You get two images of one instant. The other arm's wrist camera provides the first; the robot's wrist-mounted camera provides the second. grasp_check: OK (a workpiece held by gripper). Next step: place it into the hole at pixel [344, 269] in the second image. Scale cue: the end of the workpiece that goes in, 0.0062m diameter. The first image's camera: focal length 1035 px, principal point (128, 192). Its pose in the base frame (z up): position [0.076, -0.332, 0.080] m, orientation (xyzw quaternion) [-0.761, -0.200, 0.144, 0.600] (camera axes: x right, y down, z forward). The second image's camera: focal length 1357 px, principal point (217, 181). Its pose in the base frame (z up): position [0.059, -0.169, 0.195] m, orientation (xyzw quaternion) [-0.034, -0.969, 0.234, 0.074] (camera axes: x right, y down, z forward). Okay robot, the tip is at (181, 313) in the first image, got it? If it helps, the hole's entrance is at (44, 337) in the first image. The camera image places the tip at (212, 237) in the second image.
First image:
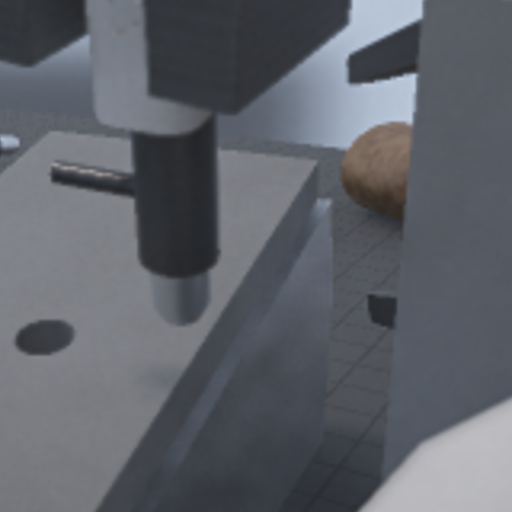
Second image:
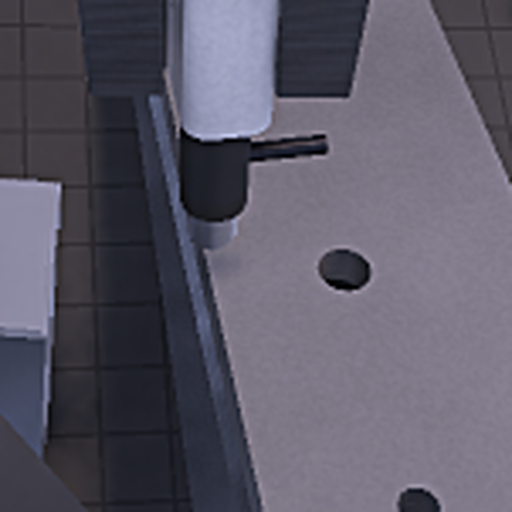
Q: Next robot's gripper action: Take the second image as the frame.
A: Swing the workpiece's back end 3° right, pivoting on its tip. Move the workpiece 17.5 mm right and 5.3 mm farther from the camera. Then slide it straight in.
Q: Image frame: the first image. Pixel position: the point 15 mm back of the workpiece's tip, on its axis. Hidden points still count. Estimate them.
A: (176, 189)
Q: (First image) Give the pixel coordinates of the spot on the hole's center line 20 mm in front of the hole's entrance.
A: (19, 185)
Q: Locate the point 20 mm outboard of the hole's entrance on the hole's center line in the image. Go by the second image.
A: (369, 165)
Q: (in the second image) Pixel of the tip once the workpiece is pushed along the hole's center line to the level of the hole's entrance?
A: (207, 276)
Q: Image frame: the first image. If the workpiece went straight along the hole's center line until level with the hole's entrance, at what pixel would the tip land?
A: (186, 372)
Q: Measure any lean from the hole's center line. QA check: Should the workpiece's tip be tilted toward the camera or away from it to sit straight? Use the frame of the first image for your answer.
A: The tip should be tilted 3° toward the camera.
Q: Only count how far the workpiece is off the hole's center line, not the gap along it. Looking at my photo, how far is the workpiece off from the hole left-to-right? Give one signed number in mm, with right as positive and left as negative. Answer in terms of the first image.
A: +15.2 mm
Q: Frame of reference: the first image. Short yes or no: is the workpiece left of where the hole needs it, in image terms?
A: No
